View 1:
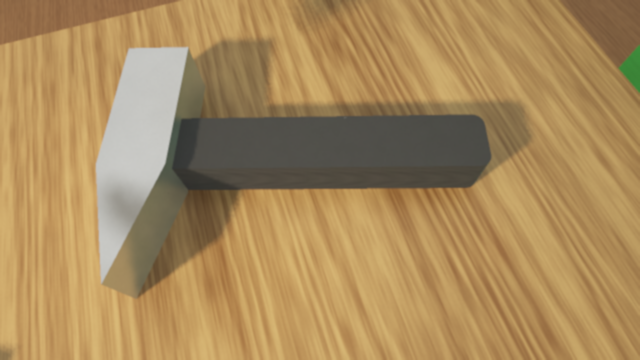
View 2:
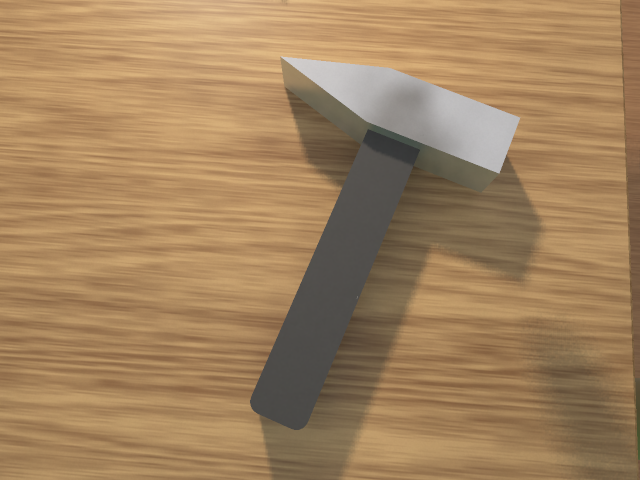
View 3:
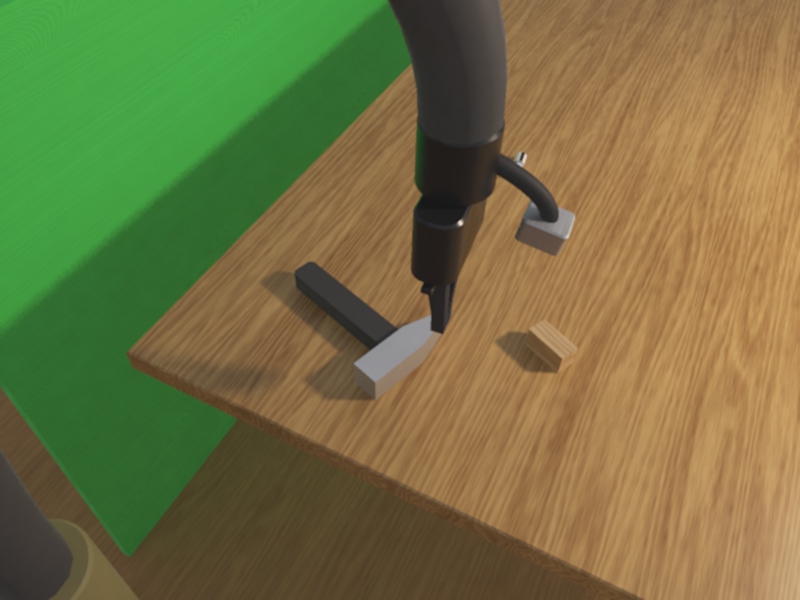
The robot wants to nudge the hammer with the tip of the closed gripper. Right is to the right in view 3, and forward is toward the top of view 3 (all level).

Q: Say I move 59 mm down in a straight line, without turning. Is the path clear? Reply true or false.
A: true
